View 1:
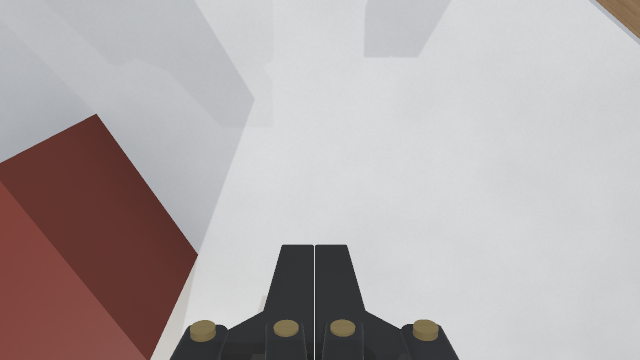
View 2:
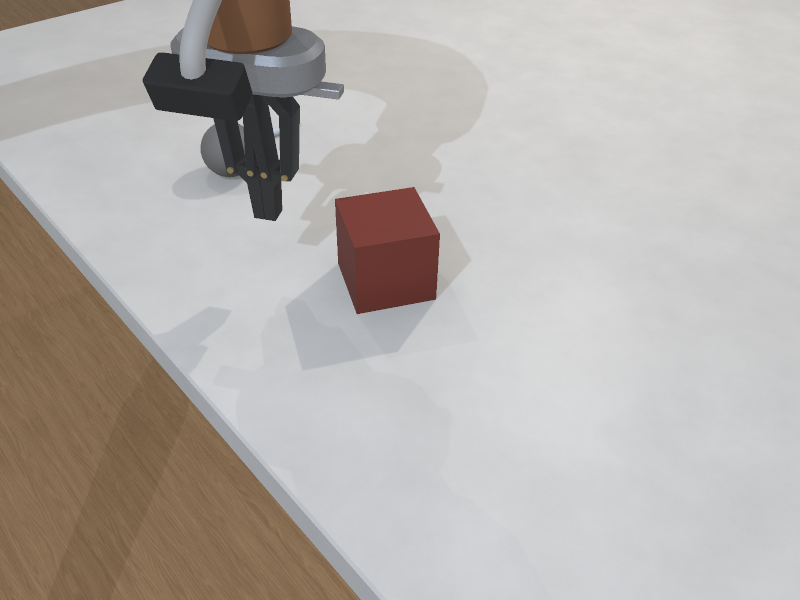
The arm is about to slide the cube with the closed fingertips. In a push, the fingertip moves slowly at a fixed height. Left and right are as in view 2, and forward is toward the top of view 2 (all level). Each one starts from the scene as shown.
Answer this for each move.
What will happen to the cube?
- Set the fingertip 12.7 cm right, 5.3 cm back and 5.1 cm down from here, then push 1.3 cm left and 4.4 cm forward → It slides, and turns counterclockwise by about 25° (seen from above).
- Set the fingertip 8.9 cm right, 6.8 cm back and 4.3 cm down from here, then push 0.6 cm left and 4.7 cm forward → It slides, and turns clockwise by about 30° (seen from above).
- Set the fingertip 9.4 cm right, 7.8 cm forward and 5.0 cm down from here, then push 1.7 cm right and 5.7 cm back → It slides, and turns clockwise by about 20° (seen from above).
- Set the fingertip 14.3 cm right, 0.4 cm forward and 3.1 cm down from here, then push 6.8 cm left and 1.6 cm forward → It slides, and turns counterclockwise by about 50° (seen from above).
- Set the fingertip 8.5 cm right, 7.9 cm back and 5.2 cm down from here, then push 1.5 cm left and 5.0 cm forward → It slides, and turns clockwise by about 30° (seen from above).
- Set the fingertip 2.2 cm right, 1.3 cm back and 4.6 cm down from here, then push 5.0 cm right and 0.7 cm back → It slides, and turns counterclockwise by about 20° (seen from above).
